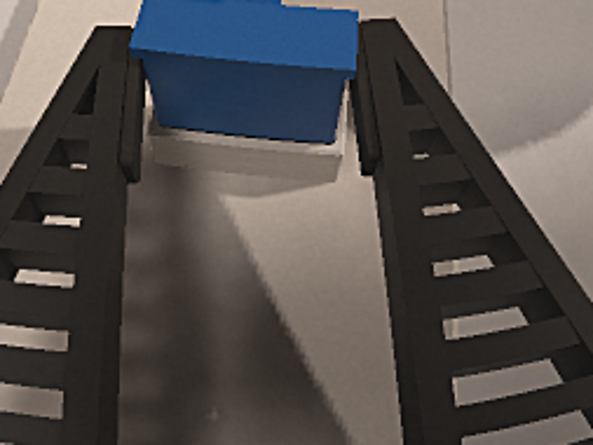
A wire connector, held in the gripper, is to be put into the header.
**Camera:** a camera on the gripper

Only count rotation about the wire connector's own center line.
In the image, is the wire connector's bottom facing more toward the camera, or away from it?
away

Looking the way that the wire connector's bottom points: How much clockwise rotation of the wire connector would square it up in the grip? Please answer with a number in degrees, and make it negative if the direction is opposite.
-9

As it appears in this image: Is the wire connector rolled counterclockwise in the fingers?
no
